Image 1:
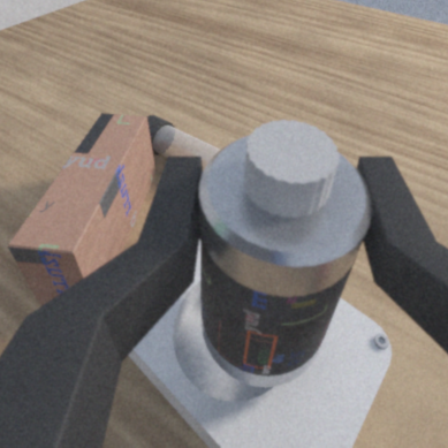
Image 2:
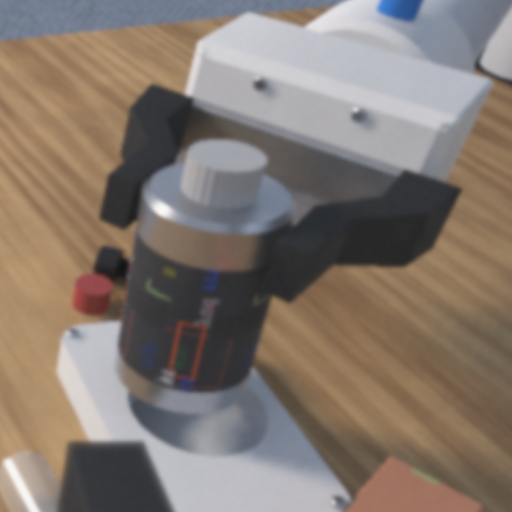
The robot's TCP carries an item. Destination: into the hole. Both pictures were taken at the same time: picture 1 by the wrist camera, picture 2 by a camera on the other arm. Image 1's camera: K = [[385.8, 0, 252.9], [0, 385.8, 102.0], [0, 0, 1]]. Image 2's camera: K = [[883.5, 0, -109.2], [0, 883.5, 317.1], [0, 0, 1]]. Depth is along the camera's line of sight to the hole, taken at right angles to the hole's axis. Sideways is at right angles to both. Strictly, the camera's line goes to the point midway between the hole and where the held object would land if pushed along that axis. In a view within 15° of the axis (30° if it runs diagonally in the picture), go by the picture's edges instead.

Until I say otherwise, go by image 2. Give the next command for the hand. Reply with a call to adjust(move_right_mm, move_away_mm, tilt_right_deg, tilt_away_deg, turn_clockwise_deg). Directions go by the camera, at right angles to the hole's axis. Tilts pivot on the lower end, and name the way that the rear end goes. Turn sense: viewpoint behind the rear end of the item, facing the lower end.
adjust(8.9, -3.6, 2, -1, 0)
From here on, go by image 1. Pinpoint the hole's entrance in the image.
[236, 325]
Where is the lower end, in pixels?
[262, 317]
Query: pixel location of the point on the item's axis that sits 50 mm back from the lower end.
[276, 235]
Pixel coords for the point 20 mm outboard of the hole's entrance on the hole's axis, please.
[236, 298]
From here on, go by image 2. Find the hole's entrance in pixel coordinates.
[197, 406]
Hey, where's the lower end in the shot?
[178, 375]
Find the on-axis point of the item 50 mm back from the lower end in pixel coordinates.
[205, 255]
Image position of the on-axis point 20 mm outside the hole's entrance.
[209, 363]
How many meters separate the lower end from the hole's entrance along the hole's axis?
0.0086 m
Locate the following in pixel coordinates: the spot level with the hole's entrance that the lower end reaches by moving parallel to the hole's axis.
[173, 393]
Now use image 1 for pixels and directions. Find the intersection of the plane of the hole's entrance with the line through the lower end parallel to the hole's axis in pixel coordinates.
[261, 328]
